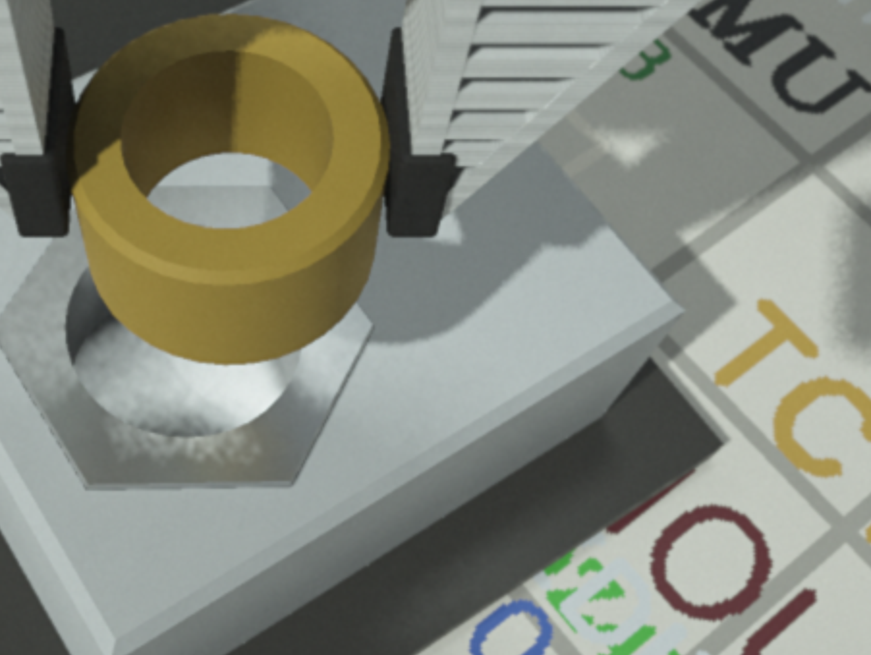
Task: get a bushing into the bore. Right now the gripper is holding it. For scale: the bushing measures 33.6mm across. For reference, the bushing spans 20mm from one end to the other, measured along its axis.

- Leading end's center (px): (230, 232)
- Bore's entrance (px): (184, 325)
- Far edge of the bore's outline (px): (197, 224)
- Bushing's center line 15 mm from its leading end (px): (227, 162)
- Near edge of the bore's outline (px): (171, 436)
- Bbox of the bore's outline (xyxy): [65, 224, 303, 436]
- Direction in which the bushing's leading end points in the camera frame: [0.02, 0.49, 0.87]
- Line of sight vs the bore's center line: 27°
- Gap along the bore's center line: 37.8 mm
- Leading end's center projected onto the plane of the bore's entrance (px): (211, 369)
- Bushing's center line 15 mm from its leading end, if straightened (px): (240, 161)
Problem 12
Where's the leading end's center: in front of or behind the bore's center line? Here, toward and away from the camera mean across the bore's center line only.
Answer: In front
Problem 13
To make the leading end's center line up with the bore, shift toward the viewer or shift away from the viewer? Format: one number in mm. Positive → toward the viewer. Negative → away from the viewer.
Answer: -6.3
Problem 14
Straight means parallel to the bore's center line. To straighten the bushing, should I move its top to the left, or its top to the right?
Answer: Top to the right
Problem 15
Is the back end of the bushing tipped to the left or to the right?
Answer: left
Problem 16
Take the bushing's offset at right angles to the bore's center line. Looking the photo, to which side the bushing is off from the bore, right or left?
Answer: Right
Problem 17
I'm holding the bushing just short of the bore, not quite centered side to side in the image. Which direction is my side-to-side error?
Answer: Rightward.
